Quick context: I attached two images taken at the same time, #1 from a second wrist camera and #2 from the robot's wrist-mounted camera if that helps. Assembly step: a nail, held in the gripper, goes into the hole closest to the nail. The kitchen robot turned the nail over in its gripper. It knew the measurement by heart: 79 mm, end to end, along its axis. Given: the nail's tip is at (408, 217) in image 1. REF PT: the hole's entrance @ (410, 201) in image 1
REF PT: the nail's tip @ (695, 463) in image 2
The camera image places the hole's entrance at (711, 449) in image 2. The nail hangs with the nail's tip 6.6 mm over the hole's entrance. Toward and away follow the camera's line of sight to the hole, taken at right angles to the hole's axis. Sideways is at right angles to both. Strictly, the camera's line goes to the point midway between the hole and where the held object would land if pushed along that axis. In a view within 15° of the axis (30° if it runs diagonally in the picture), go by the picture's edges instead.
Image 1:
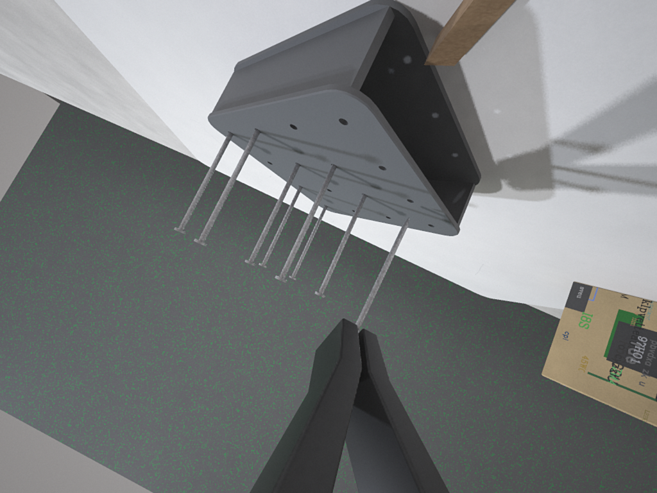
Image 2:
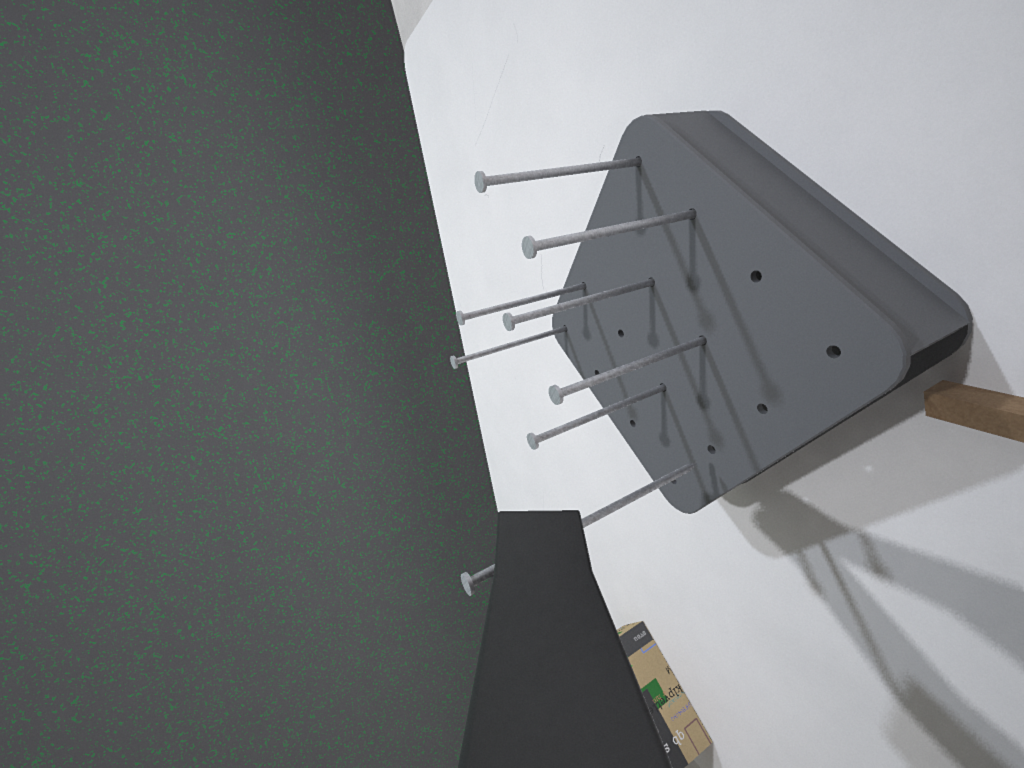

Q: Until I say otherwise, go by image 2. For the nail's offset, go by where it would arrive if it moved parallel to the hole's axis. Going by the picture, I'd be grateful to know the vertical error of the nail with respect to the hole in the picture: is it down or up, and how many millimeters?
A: Down, 1.6 mm
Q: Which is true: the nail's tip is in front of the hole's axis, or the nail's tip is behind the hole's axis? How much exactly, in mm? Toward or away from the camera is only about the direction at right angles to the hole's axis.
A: Behind, 1.8 mm
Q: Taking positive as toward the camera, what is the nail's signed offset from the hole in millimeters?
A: -1.8 mm
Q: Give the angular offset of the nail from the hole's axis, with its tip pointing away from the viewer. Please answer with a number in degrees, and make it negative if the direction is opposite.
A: 5
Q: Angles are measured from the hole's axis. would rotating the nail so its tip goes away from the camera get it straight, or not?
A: no
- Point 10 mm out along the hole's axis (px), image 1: (401, 222)
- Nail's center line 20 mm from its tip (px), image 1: (388, 260)
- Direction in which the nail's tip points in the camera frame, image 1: [0.45, -0.87, 0.18]
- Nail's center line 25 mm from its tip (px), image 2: (637, 494)
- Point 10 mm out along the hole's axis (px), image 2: (688, 461)
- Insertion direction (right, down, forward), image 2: [0.86, -0.30, 0.41]
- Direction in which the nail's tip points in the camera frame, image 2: [0.84, -0.26, 0.48]
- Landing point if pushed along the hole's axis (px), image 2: (710, 455)
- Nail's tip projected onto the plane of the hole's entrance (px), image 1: (415, 203)
